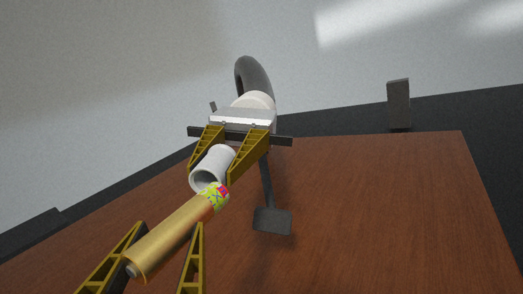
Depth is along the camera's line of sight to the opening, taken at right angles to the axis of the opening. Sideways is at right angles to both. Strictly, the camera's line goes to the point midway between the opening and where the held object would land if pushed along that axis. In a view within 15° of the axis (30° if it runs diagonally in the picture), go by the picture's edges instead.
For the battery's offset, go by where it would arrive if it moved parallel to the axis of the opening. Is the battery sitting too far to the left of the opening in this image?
No
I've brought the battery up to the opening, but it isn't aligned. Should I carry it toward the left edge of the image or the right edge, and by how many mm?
The left edge, 12.4 mm
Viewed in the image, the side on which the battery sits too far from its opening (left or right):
Right
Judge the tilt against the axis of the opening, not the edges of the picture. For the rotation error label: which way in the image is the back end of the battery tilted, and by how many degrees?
Left, 14°
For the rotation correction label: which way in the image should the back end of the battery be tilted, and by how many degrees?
Right, 14°
